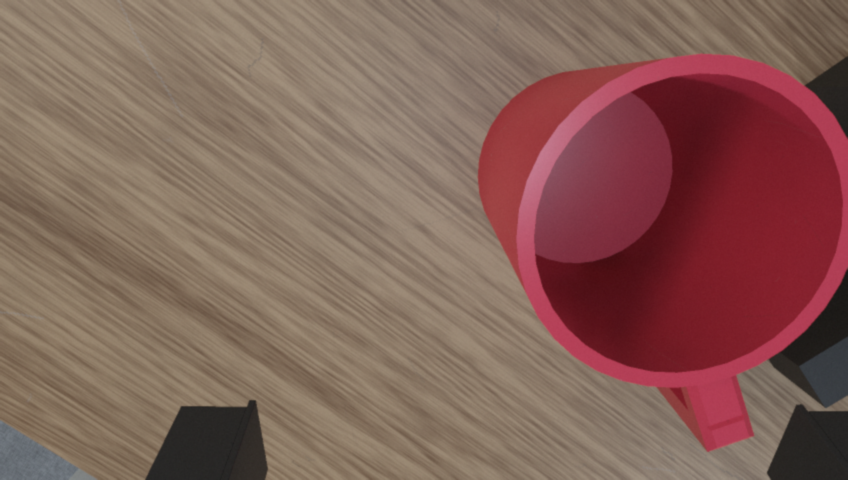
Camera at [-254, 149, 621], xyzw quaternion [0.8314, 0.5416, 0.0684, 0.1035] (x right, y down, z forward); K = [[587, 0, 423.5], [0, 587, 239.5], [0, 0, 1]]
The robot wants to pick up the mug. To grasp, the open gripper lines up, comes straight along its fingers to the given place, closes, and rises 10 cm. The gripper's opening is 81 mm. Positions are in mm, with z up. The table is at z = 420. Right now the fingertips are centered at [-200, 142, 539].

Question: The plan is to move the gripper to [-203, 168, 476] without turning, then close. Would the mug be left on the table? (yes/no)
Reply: yes

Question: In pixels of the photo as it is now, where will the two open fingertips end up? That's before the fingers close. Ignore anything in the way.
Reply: [414, 244] and [731, 246]

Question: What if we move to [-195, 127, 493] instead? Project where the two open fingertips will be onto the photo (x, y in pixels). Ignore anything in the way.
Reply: [268, 361] and [611, 364]

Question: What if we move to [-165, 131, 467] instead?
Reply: [352, 404] and [630, 406]

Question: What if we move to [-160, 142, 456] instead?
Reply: [394, 386] and [655, 388]

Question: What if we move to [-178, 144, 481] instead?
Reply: [368, 372] and [678, 375]

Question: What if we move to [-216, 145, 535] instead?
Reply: [239, 325] and [755, 330]
